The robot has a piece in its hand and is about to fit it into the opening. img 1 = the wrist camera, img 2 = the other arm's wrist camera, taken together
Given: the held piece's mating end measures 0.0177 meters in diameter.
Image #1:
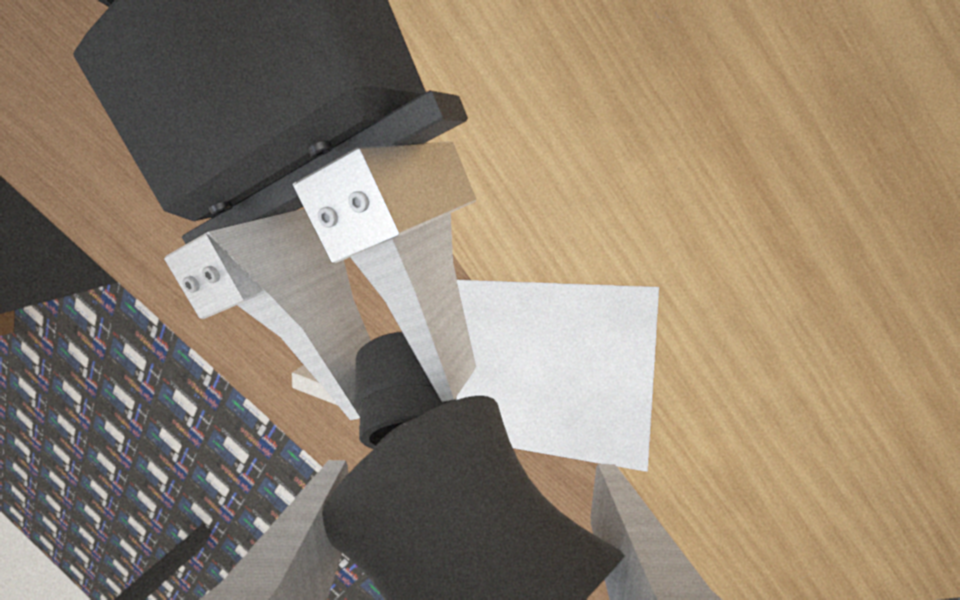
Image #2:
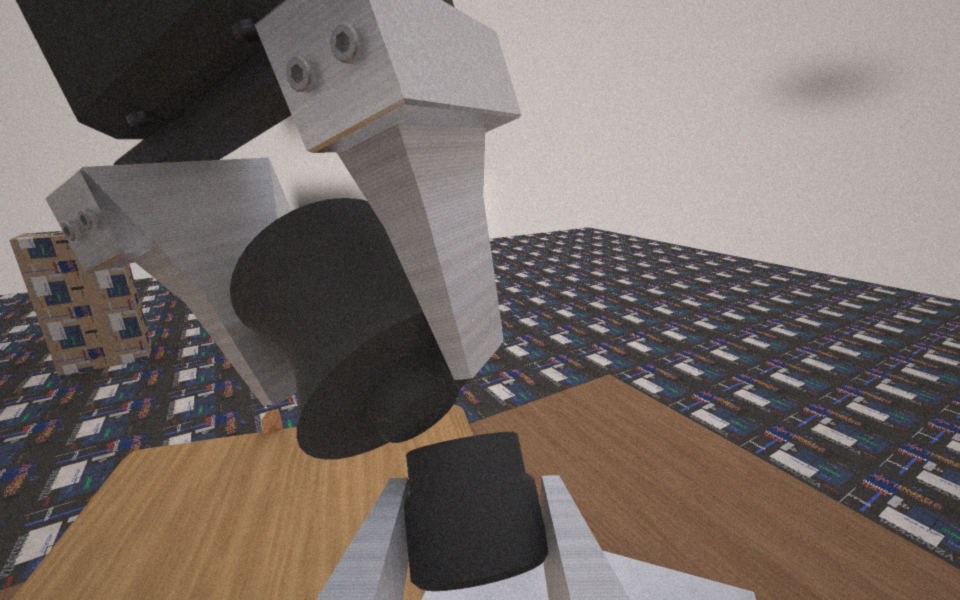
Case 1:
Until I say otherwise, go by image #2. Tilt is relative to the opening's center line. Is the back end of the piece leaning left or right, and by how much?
Left, 26°
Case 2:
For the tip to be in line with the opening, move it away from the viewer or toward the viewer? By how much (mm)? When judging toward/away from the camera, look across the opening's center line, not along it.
9.7 mm away
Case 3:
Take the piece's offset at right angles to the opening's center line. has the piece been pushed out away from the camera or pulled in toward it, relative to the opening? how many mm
pulled in toward the camera, 9.7 mm
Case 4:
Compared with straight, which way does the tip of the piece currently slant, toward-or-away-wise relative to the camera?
Toward the camera
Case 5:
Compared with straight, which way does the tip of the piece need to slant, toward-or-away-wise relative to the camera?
Away from the camera
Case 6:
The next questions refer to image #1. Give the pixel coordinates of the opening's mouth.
(408, 436)
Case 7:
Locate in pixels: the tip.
(402, 443)
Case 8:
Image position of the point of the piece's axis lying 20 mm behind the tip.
(453, 521)
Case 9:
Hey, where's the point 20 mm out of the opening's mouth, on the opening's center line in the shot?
(411, 522)
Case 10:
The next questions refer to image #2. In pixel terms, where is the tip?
(424, 414)
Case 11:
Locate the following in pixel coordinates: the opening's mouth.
(462, 443)
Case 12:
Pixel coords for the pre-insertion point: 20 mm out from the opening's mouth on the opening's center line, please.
(449, 354)
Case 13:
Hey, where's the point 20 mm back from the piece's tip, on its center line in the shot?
(376, 344)
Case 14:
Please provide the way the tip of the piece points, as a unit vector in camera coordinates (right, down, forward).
[0.60, 0.64, -0.48]
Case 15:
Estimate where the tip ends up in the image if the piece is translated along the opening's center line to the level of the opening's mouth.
(427, 444)
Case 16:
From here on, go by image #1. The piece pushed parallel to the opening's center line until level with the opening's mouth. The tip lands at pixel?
(402, 418)
